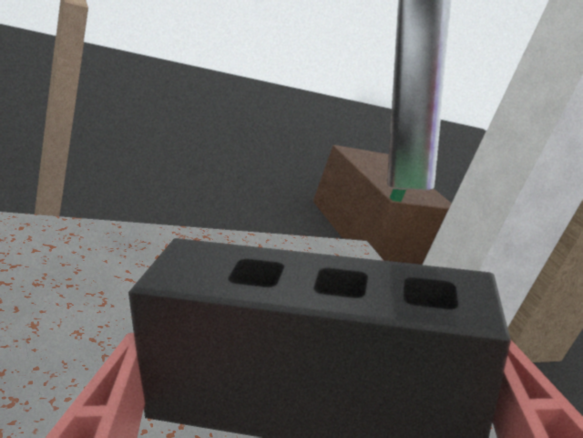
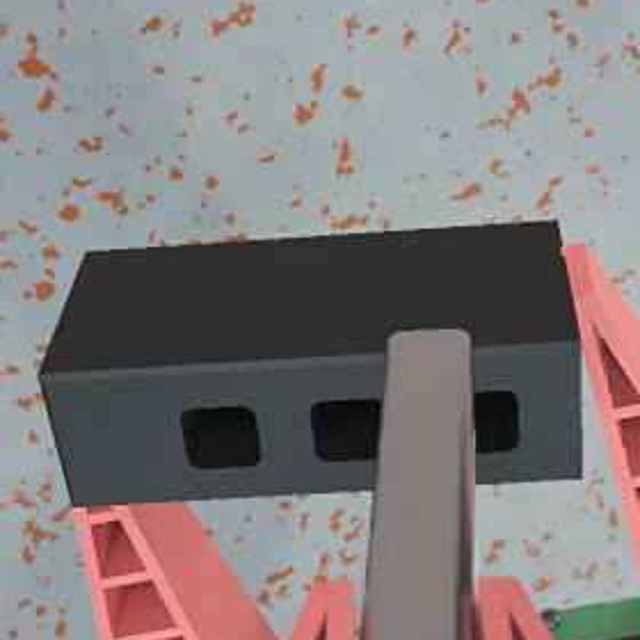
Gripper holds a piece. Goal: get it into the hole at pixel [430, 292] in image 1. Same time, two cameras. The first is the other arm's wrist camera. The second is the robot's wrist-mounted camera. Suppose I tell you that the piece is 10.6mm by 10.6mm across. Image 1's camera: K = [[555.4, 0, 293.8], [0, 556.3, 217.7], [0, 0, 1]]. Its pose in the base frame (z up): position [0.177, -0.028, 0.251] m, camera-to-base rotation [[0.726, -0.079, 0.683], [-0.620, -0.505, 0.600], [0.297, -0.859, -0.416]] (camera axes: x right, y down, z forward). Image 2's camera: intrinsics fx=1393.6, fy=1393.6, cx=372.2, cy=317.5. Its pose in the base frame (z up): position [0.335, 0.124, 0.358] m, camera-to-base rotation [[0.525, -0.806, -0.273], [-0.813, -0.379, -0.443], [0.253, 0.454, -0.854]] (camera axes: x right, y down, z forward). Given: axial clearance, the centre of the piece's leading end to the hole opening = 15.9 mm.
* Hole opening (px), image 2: (480, 423)
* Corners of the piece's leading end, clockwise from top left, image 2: (390, 333), (467, 329), (471, 394), (396, 397)
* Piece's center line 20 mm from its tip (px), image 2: (427, 456)
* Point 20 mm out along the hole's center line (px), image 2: (487, 513)
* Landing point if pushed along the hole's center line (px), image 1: (403, 242)
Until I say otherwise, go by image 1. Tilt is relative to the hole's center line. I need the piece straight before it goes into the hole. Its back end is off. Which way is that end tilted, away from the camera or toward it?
Away from the camera.
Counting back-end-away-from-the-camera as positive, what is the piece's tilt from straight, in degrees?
3 degrees
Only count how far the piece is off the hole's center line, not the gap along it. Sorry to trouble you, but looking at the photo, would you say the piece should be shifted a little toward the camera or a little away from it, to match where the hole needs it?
toward
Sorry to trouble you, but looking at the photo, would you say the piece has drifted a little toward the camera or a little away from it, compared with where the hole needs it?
away
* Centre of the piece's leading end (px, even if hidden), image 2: (431, 364)
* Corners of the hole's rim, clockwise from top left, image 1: (404, 276), (455, 282), (459, 311), (403, 304)
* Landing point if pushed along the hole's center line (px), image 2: (429, 298)
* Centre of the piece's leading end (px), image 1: (410, 182)
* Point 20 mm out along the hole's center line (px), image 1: (442, 206)
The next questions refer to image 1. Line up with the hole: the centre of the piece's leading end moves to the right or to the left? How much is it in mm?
7 mm right
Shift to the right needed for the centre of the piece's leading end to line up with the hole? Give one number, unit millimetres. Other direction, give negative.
7
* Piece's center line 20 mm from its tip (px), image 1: (416, 97)
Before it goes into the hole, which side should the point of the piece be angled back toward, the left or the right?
It should be angled back toward the left.
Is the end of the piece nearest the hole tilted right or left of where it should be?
right
